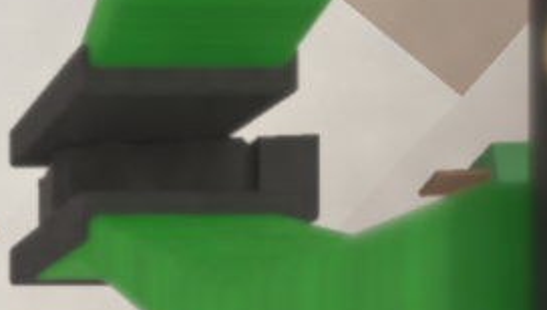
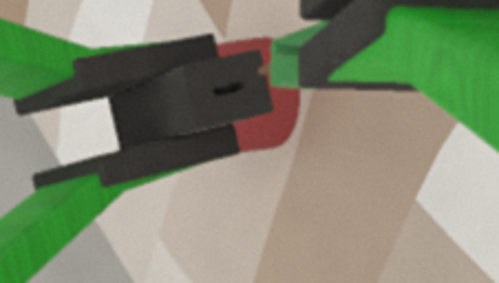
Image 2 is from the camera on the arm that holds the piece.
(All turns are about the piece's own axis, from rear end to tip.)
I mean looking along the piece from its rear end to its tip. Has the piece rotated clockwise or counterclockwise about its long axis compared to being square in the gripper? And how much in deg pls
0 degrees
